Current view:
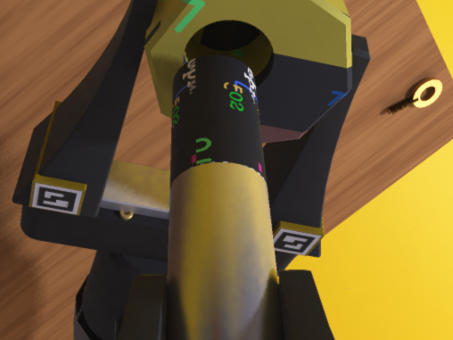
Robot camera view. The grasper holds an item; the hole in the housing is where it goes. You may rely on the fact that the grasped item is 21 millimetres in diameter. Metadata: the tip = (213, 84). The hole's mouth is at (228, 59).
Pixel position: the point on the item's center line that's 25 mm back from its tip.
(217, 162)

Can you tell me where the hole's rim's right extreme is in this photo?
(273, 57)

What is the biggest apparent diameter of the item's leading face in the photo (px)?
82

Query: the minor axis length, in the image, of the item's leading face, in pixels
58

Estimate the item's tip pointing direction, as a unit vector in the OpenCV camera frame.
[-0.03, -0.69, 0.72]

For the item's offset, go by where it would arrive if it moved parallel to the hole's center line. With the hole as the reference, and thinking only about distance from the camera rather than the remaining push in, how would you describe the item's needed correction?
Closer to the camera

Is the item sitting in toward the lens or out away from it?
out

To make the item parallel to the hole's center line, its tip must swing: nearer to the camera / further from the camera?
further

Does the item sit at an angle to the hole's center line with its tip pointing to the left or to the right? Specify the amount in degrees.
0 deg

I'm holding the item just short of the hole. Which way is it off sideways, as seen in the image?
Left.

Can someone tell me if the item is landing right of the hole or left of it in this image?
It's landing left of it.

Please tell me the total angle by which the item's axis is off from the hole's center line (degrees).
10
